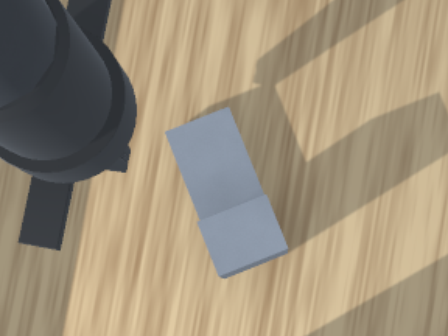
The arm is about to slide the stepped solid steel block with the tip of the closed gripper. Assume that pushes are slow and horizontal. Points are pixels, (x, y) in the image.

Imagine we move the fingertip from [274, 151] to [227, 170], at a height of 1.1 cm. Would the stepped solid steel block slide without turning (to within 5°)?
No
